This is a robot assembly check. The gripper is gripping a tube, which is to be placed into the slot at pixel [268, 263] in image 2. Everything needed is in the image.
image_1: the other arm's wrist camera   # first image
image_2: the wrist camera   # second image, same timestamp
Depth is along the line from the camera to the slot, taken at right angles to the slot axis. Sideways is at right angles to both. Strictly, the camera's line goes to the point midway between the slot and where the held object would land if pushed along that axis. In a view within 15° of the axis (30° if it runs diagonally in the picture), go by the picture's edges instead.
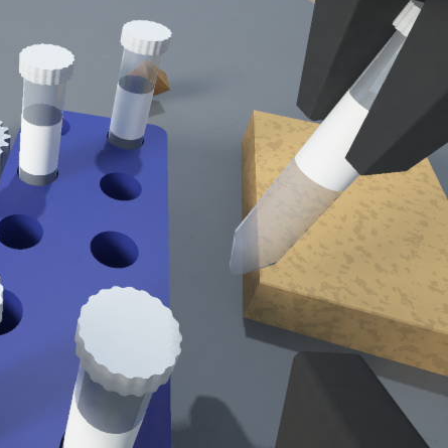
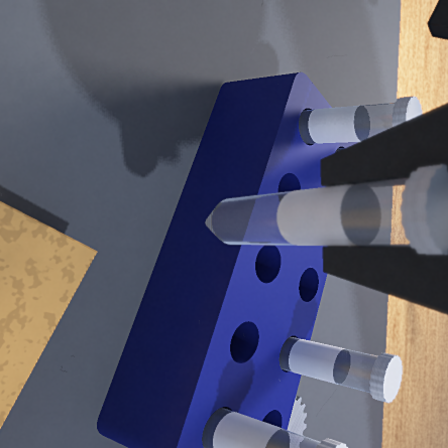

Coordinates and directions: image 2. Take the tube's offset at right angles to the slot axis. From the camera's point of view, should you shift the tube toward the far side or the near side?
The far side
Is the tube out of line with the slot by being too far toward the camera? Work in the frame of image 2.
Yes
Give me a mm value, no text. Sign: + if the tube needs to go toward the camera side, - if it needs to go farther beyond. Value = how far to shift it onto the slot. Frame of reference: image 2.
-35.9
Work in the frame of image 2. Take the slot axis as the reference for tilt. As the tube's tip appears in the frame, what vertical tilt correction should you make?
Tip tilted up
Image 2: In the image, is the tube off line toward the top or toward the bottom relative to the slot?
Toward the top
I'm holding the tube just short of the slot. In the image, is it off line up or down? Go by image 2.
up
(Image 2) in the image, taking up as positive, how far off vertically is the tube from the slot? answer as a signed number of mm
+12.7 mm
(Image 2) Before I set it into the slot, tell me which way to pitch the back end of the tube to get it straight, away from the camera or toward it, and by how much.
Away from the camera by 13°
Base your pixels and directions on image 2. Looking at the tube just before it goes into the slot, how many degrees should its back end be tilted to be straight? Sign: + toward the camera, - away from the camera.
-13°
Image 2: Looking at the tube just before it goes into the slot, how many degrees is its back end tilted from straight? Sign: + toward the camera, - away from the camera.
+13°
